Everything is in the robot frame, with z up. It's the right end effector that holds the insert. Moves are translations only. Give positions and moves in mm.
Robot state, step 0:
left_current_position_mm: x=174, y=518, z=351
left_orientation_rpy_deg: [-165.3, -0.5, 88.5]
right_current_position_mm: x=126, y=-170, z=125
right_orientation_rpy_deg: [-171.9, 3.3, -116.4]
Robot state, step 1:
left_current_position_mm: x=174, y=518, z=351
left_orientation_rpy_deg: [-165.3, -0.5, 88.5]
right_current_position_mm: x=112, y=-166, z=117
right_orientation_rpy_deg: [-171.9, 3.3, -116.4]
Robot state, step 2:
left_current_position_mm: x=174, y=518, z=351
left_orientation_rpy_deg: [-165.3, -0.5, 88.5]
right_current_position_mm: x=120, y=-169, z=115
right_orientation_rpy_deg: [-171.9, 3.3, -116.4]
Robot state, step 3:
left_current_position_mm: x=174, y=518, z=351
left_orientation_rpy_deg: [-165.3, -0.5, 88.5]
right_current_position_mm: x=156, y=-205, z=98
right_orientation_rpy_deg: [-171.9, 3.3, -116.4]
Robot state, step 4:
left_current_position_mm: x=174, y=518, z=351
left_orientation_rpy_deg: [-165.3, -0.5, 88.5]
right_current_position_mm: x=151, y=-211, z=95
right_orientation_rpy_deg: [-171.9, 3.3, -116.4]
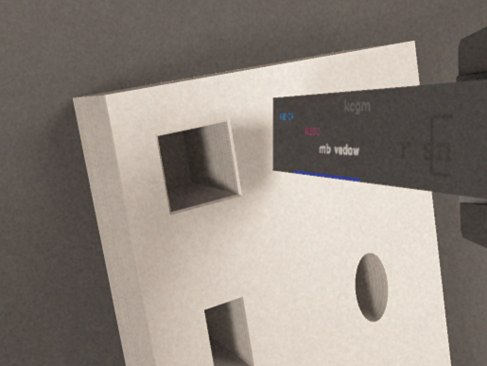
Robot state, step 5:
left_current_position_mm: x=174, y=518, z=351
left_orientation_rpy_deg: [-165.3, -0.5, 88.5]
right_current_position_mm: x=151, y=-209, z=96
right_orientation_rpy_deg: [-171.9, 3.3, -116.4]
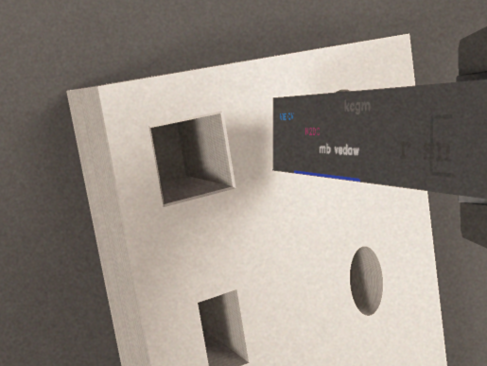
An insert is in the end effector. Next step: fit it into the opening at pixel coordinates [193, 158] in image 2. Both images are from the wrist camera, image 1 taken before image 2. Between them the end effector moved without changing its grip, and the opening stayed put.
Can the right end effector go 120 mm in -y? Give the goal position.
x=151, y=-329, z=96
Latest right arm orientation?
[-171.9, 3.3, -116.4]
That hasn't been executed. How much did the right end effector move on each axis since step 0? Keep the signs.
x=25, y=-39, z=-29
